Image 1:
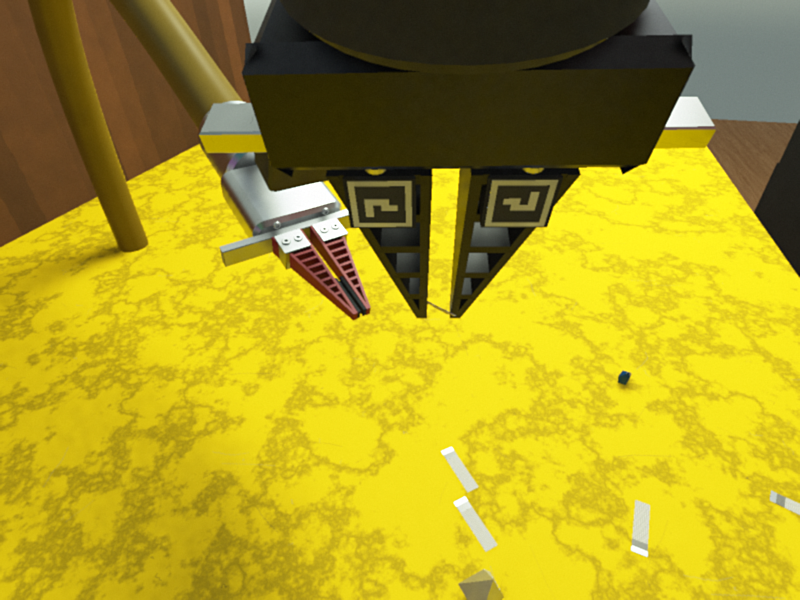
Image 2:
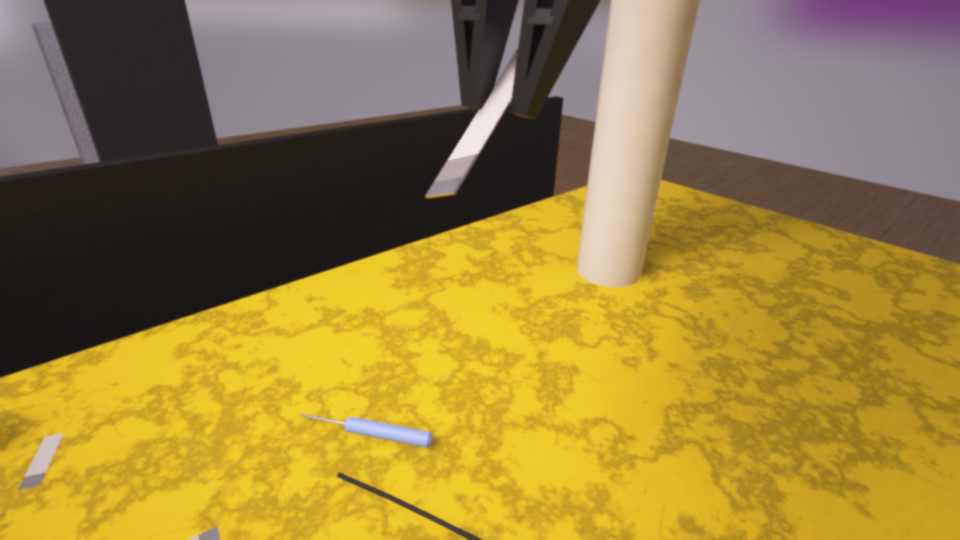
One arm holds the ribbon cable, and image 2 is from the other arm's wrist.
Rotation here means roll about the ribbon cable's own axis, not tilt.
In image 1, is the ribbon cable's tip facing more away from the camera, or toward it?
away
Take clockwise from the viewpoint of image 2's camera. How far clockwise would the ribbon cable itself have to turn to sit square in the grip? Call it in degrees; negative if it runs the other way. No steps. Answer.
27
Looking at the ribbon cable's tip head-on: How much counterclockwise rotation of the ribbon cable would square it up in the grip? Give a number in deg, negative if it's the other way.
-27
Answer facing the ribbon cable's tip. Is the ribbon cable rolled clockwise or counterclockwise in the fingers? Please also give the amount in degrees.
counterclockwise, 27°
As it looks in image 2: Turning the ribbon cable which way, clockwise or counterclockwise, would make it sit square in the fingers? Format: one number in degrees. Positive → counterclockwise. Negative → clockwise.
-27
